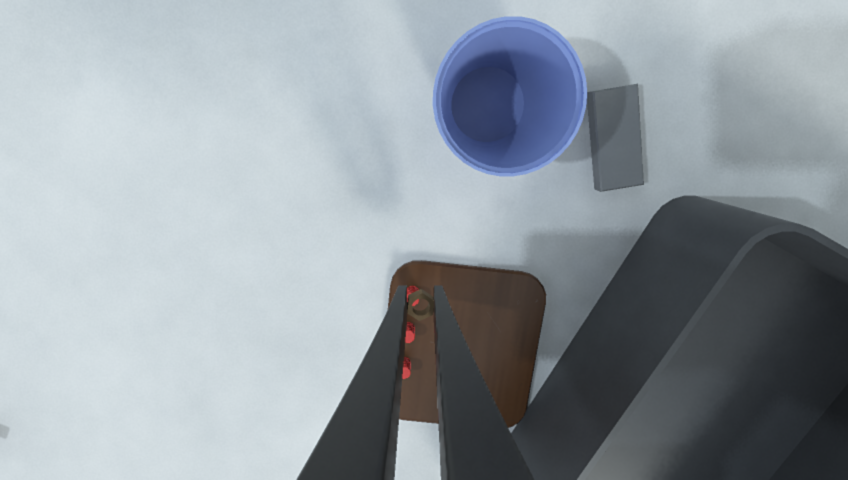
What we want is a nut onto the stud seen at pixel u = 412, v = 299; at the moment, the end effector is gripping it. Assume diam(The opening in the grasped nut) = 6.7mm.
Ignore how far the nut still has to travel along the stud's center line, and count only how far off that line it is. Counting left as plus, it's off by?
-3.1 mm
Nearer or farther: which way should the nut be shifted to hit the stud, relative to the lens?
Farther
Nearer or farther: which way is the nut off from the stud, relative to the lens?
Nearer
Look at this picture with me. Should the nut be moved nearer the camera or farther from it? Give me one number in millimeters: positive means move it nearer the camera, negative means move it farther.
-5.0 mm
